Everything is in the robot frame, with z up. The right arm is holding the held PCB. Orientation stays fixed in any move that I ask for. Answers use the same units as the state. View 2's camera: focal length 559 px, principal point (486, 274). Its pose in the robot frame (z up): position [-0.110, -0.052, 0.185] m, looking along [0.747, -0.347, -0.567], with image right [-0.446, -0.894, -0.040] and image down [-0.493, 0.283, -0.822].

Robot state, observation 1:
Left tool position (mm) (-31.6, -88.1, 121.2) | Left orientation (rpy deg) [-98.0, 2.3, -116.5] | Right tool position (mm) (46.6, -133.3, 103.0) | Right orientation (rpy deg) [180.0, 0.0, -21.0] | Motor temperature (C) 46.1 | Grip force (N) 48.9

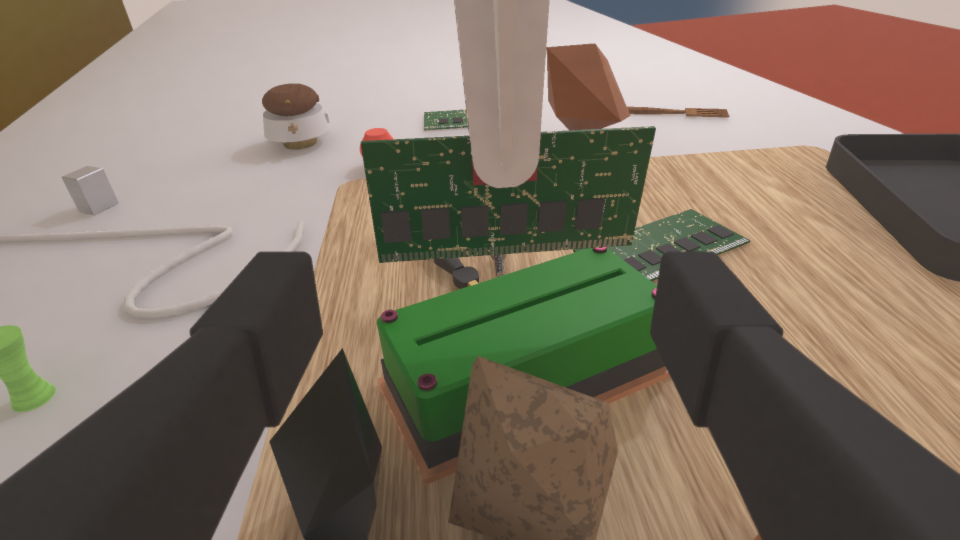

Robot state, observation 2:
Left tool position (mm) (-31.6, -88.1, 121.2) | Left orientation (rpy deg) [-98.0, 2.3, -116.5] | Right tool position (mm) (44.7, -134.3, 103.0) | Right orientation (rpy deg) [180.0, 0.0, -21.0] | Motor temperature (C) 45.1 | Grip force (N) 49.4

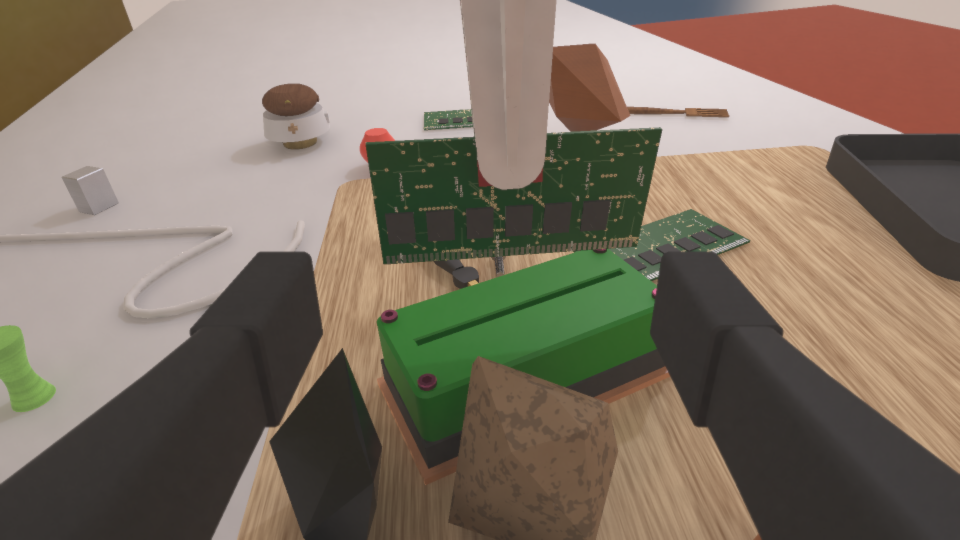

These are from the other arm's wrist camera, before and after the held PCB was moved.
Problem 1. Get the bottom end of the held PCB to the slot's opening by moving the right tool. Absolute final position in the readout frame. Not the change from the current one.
(48.1, -142.6, 74.0)
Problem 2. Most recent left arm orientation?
[-98.0, 2.3, -116.5]
